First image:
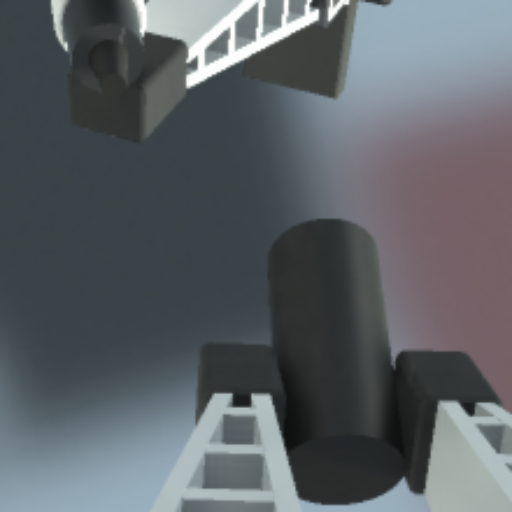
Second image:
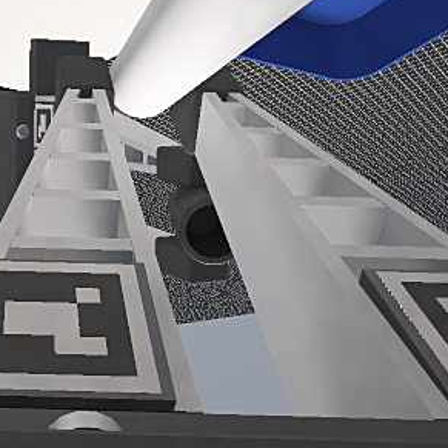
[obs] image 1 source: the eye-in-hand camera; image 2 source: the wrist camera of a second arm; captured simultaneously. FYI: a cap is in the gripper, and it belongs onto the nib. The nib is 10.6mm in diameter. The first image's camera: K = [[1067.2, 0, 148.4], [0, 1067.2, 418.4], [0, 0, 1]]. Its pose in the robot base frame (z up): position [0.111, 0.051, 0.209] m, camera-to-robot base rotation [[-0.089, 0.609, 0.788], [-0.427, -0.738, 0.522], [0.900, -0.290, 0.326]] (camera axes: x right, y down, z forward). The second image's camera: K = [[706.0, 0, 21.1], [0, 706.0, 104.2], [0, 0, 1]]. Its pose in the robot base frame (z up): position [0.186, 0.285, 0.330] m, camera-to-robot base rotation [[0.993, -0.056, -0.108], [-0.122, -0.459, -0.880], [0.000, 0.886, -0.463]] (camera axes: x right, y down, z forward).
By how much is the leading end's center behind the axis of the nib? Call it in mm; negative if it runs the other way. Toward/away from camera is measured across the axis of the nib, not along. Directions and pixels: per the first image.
27.7

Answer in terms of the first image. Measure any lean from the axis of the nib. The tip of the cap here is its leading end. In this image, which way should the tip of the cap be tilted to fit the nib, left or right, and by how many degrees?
Left, 11 degrees

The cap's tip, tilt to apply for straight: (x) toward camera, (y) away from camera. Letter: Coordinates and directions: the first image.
y

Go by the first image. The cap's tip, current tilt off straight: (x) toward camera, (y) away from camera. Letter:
x

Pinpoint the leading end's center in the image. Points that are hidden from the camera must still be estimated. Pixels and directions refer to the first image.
(322, 257)

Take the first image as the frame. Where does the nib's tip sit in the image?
(113, 85)

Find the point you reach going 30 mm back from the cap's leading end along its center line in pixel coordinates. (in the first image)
(338, 439)

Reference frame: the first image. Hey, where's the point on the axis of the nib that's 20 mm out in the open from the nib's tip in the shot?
(131, 173)

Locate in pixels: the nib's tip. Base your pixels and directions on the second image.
(127, 99)

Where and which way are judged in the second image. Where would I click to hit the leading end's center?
(212, 231)

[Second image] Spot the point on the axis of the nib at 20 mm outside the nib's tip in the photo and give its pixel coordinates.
(114, 113)

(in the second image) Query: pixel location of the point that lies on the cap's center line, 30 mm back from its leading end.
(197, 211)

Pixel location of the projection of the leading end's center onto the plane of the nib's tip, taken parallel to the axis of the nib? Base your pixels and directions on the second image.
(228, 232)

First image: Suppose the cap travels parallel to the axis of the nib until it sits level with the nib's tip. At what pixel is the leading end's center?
(302, 207)

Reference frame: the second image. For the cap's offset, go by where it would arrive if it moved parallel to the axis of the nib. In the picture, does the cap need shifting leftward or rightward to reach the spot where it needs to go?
It needs shifting leftward.
